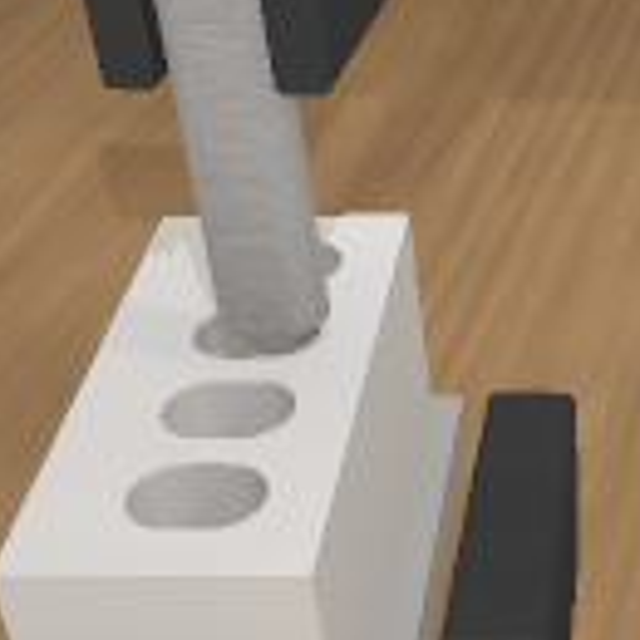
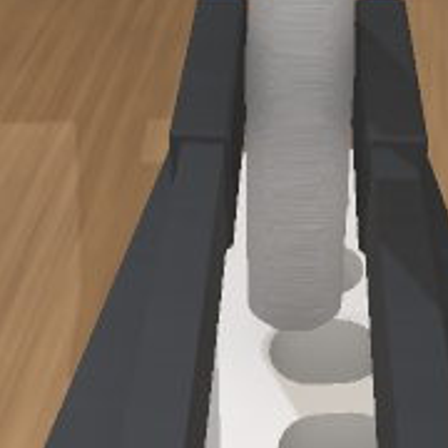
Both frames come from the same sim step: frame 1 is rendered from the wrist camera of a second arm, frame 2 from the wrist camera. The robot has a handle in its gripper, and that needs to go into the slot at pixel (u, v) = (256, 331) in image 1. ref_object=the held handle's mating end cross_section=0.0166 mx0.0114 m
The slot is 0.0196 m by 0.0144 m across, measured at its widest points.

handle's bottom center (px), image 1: (279, 335)
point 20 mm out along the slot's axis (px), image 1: (235, 217)
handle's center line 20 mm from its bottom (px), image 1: (257, 218)
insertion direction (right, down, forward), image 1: [0.04, 0.78, 0.62]
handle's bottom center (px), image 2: (294, 316)
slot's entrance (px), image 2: (324, 350)
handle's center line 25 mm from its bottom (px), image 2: (296, 209)
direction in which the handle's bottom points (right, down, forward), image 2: [-0.01, 0.85, 0.52]
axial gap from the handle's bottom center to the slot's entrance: 3 mm
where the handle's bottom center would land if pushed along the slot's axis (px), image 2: (293, 328)
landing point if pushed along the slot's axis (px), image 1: (282, 351)
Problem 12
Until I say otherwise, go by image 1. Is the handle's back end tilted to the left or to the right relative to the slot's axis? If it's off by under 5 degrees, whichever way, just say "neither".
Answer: neither
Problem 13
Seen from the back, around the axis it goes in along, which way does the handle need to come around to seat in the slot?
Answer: Counterclockwise
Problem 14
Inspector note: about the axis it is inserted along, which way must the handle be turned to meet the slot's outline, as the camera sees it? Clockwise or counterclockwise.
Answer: counterclockwise
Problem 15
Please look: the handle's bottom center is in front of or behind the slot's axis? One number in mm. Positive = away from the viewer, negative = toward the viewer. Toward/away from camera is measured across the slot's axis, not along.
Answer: -7
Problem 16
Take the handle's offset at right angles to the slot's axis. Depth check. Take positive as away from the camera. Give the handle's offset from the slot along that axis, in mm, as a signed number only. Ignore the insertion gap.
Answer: -7
